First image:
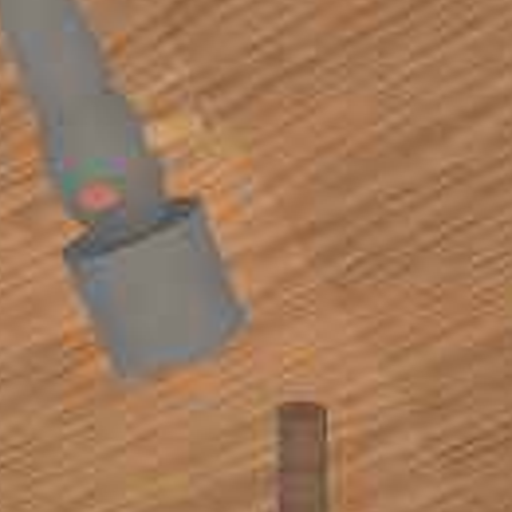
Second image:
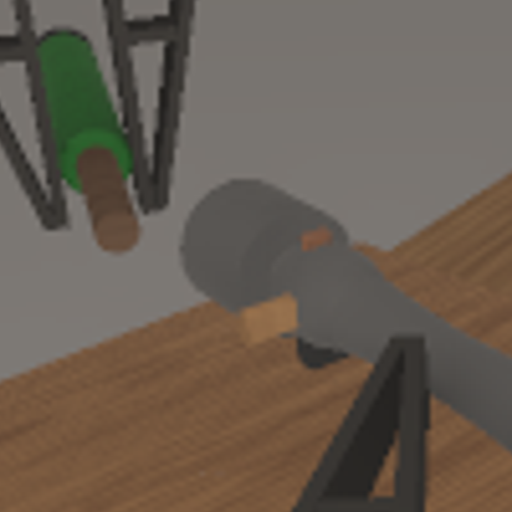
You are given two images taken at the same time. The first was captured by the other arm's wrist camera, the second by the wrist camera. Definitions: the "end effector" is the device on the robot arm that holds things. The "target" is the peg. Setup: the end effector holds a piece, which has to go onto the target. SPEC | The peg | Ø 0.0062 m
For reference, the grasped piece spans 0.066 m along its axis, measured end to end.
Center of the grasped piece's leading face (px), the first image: [179, 342]
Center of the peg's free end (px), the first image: [301, 410]
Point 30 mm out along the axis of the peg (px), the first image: [300, 167]
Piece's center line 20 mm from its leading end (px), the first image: [113, 186]
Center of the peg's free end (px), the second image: [117, 232]
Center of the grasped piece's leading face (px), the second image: [237, 239]
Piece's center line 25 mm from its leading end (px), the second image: [339, 300]
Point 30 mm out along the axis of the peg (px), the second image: [149, 333]
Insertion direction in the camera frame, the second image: [-0.35, -0.42, 0.84]
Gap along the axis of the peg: 9.1 mm
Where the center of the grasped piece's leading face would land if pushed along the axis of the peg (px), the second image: [224, 213]
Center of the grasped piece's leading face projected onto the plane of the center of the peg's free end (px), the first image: [183, 411]
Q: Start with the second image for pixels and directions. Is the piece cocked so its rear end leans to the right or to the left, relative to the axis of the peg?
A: Right
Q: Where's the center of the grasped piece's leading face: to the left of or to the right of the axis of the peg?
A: Right
